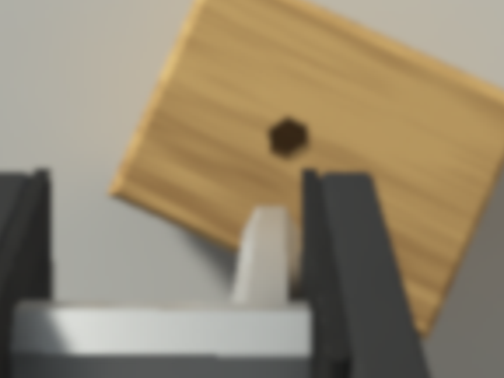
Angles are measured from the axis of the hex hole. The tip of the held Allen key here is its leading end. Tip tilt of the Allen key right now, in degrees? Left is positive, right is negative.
-2°

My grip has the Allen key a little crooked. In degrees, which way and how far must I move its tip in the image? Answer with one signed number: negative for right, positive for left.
2°

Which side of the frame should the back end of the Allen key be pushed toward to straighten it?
Right

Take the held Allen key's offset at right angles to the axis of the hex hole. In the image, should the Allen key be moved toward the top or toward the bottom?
Top

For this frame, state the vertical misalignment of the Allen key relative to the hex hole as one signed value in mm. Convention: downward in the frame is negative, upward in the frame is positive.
-3.3 mm

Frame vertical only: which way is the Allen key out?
Toward the bottom

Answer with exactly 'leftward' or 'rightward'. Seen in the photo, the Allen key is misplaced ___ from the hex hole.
leftward

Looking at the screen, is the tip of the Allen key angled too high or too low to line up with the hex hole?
Too low
